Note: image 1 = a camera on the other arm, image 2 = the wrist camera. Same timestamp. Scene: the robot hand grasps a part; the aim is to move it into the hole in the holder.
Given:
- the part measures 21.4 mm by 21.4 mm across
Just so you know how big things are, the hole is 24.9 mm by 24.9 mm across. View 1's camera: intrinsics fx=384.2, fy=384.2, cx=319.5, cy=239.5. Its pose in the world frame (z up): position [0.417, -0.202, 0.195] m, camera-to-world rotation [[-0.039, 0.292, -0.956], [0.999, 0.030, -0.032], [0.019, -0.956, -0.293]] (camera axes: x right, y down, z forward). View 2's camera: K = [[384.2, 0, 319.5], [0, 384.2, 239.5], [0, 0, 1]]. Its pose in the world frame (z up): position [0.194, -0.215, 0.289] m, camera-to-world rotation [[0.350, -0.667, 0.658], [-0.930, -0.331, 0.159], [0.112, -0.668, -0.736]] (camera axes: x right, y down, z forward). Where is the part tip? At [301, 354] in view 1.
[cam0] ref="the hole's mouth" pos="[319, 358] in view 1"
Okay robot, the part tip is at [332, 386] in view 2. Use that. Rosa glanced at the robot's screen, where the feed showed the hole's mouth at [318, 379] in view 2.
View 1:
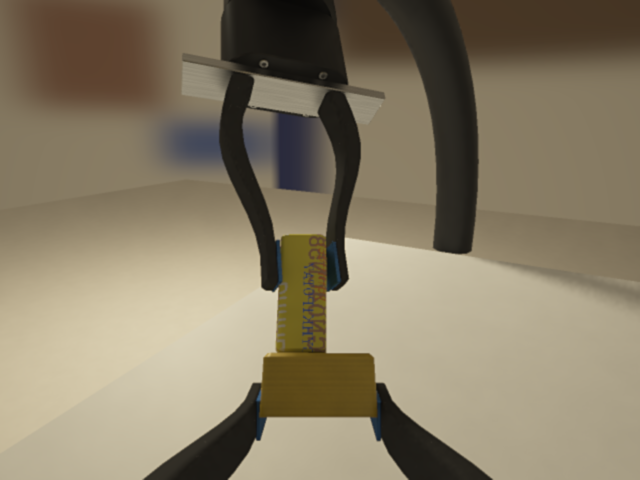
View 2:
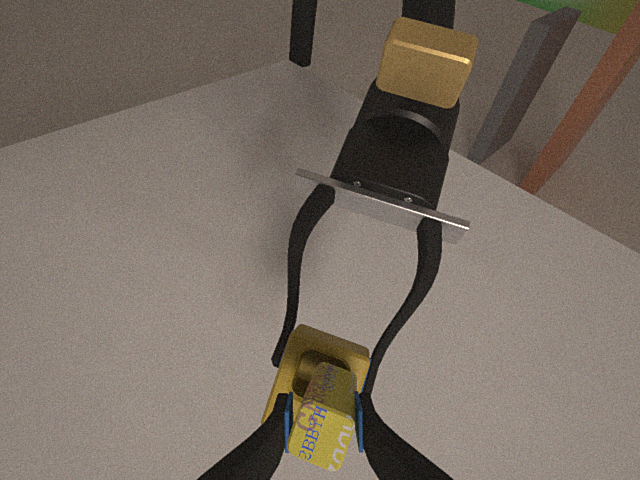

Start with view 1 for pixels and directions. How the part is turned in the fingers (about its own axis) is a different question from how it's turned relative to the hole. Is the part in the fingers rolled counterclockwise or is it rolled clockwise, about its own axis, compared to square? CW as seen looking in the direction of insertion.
clockwise
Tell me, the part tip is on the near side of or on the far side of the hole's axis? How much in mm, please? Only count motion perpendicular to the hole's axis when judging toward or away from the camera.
far side, 1 mm
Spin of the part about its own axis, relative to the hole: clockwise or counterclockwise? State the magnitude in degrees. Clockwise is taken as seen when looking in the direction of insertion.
clockwise, 0.7 degrees
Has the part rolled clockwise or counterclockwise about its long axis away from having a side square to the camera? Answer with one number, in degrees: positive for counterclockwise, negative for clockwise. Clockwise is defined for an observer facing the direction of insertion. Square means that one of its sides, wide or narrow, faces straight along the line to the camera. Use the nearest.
-3.1
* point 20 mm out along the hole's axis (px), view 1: [319, 312]
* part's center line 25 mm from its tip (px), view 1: [302, 298]
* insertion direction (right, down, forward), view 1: [0.00, 0.91, -0.42]
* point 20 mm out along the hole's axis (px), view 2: [313, 393]
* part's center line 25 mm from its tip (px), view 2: [327, 406]
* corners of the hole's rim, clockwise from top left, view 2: [303, 347], [349, 364], [334, 411], [287, 393]
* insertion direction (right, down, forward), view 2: [0.11, 0.04, 0.99]
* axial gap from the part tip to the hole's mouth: 2 mm
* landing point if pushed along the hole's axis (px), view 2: [332, 385]
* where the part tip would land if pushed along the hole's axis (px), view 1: [301, 358]
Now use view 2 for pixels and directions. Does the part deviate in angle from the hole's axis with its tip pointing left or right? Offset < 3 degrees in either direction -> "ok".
ok
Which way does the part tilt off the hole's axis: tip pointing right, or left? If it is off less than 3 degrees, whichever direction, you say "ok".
ok
